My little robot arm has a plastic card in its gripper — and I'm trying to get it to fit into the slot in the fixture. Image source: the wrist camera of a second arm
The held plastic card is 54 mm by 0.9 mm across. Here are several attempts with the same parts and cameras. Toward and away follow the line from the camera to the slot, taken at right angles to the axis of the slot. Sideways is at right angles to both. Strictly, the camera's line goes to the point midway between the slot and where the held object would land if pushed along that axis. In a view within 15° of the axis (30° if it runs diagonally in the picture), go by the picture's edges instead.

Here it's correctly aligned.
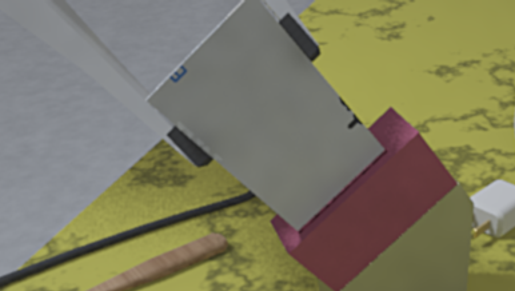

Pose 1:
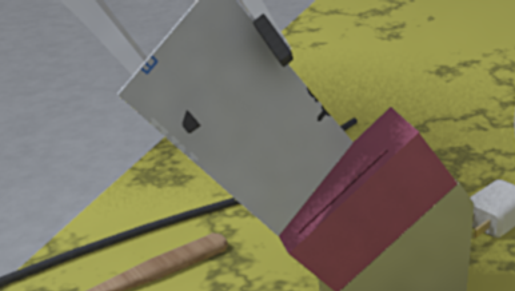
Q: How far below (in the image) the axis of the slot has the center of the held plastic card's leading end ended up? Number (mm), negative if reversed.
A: 7.4
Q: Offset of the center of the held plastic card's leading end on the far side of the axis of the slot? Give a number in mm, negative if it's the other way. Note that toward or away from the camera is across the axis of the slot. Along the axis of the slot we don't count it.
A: 0.8
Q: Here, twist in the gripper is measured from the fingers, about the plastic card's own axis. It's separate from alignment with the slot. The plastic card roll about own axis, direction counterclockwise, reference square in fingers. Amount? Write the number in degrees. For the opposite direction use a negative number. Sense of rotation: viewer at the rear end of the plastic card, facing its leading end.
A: 17
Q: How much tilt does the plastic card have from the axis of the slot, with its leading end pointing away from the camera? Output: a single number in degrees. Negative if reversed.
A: 0
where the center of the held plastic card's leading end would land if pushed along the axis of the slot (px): x=330, y=203
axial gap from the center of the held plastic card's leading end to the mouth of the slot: 10.7 mm

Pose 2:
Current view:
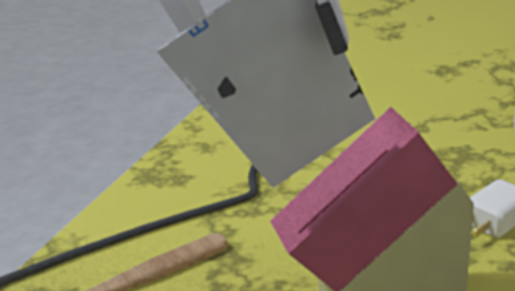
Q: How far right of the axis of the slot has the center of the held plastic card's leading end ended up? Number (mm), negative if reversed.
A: 6.2
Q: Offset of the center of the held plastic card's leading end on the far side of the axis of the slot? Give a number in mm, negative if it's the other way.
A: 3.2
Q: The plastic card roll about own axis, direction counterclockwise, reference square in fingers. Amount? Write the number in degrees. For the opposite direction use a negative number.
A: 18
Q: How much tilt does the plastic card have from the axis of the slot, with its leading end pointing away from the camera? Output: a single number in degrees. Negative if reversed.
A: 20
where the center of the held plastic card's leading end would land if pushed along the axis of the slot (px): x=348, y=179
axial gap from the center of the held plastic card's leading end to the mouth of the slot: 18.7 mm
